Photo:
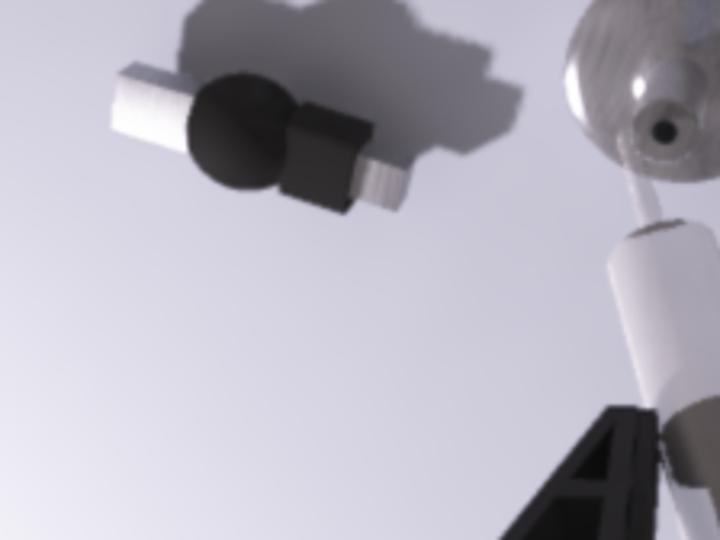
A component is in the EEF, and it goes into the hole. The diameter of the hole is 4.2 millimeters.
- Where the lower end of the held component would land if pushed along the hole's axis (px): [629, 127]
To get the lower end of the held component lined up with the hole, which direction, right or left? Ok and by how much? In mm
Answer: Right, 5.4 mm
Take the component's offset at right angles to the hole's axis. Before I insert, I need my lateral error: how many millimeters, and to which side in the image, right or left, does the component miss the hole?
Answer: 5.4 mm, left
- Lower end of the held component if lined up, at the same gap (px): [662, 140]
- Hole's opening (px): [664, 132]
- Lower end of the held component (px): [626, 135]
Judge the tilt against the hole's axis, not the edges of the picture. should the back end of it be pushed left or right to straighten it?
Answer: left
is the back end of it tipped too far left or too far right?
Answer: right
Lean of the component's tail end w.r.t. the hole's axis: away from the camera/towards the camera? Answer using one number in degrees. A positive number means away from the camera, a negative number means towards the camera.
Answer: 20
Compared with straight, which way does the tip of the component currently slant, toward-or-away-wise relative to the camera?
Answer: Toward the camera
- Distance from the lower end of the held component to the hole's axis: 5.5 mm
